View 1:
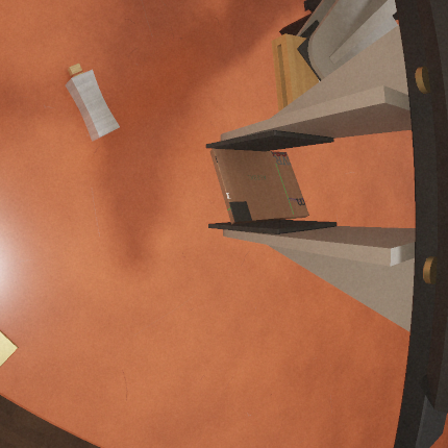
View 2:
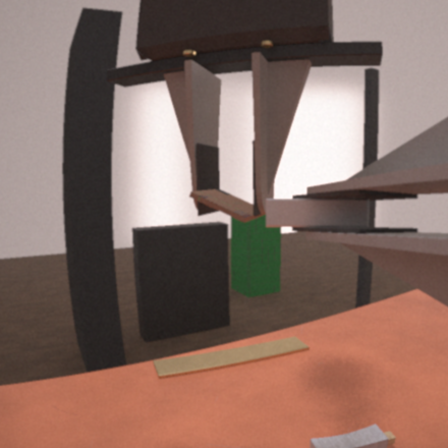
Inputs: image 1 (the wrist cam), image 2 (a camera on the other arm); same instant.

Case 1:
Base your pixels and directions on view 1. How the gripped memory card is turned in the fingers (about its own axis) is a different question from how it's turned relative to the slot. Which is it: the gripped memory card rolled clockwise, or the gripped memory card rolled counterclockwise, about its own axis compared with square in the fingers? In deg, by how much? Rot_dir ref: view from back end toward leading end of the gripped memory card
24 degrees counterclockwise
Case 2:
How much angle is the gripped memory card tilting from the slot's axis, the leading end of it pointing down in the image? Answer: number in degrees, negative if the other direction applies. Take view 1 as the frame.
4
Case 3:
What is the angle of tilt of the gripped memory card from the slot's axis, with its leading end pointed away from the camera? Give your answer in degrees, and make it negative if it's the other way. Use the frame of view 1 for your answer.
6
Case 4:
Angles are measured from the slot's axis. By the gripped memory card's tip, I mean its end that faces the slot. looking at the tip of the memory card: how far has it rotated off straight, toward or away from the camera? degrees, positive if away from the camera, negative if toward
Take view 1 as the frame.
+6°
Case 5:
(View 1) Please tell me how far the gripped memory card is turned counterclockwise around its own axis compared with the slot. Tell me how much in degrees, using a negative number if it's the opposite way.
24
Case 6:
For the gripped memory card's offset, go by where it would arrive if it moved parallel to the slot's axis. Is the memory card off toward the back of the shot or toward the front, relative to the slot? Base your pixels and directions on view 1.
Toward the front
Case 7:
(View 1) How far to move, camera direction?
8.8 mm away from the camera.
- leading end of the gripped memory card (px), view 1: (296, 184)
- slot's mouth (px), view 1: (282, 76)
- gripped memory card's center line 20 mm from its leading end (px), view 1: (252, 184)
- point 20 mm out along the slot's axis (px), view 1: (235, 71)
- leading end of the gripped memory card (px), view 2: (216, 206)
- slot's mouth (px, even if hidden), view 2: (321, 214)
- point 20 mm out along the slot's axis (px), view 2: (323, 215)
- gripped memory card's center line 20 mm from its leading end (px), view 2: (233, 203)
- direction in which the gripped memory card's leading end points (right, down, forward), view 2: [-0.15, 0.12, -0.98]
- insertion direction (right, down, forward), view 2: [-0.10, 0.01, -0.99]
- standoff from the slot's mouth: 0.3 mm
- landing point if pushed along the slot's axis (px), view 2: (216, 206)
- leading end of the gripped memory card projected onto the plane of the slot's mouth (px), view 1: (296, 184)
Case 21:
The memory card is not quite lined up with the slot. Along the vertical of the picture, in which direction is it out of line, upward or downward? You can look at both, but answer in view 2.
Upward
